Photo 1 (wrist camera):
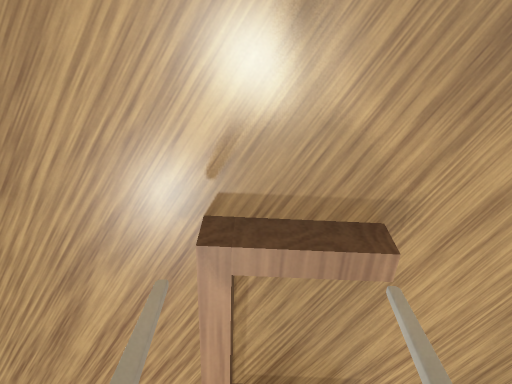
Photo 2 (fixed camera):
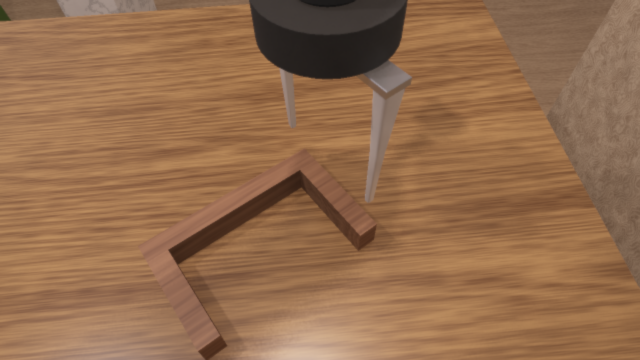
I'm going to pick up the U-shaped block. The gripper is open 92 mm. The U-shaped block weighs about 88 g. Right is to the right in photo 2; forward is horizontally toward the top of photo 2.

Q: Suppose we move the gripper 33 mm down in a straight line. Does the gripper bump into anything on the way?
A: Yes
